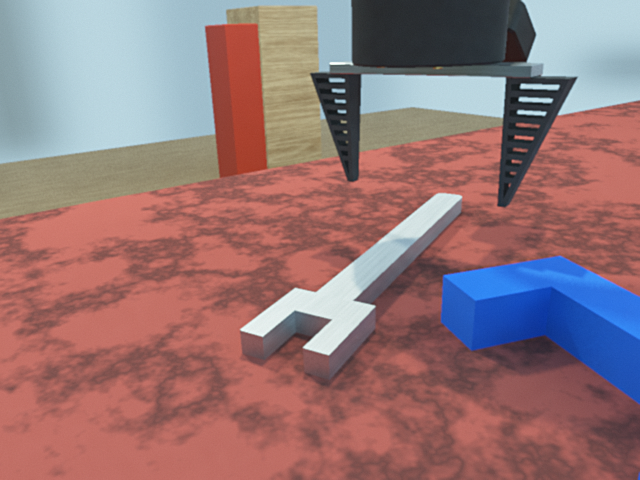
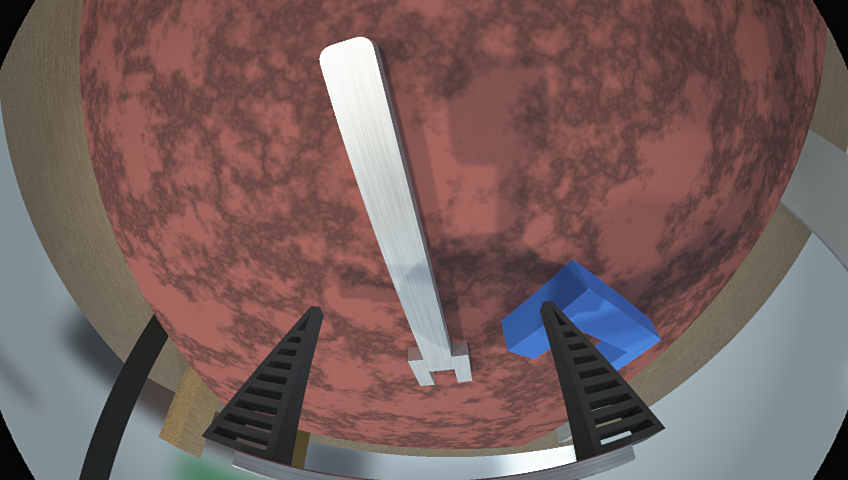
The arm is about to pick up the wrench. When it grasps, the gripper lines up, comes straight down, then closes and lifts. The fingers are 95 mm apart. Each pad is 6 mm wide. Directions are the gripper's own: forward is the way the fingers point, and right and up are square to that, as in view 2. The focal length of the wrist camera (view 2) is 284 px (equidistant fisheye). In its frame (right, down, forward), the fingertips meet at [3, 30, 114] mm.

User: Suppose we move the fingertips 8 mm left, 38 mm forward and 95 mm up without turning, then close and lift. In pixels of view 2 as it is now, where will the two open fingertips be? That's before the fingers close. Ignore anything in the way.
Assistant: [285, 70] and [527, 56]

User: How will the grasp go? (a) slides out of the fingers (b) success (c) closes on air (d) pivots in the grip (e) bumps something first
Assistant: d
